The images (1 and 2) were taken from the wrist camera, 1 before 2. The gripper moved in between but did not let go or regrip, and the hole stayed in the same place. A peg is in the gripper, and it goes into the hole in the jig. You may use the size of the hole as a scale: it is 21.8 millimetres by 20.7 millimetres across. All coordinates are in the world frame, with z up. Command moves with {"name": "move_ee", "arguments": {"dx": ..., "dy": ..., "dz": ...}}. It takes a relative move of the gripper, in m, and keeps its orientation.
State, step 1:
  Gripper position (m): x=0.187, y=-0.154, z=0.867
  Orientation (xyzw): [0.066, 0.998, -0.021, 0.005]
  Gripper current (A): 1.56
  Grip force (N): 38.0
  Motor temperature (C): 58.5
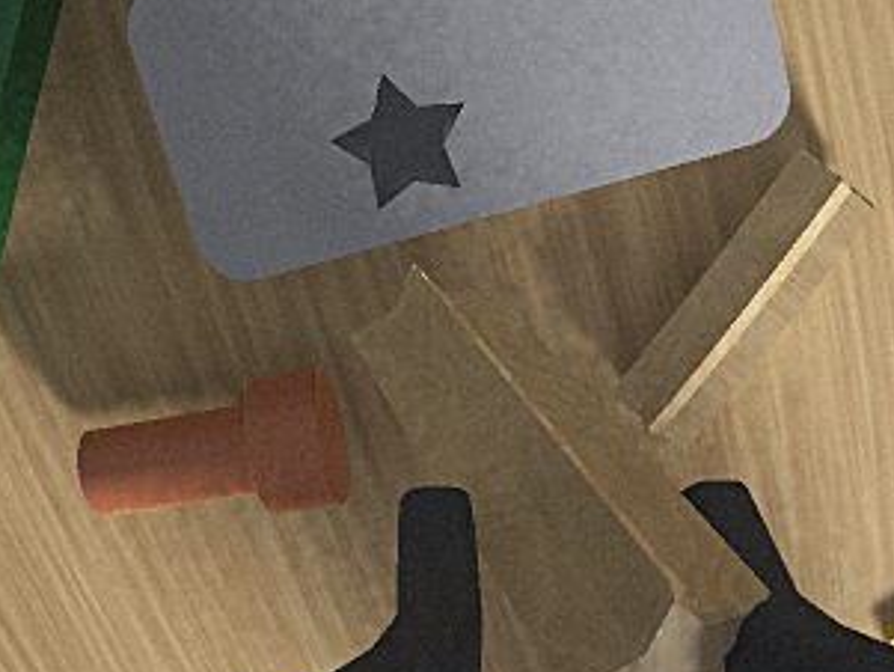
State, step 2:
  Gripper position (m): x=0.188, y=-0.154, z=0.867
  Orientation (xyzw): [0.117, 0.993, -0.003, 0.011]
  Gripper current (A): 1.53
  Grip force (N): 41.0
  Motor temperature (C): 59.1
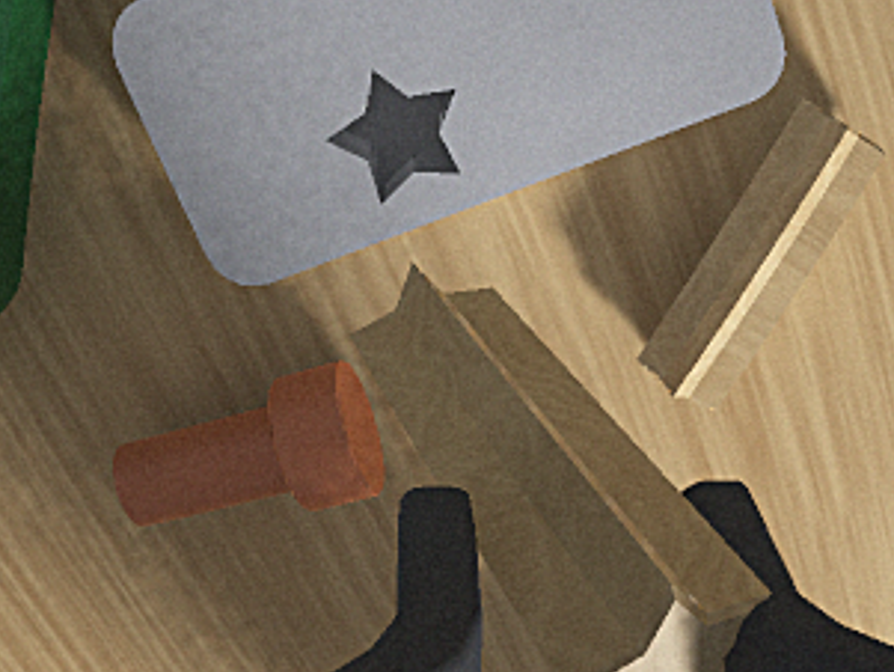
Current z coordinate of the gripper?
0.867
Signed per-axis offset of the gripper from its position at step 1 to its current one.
x=0.001, y=0.000, z=0.000
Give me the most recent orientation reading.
[0.117, 0.993, -0.003, 0.011]
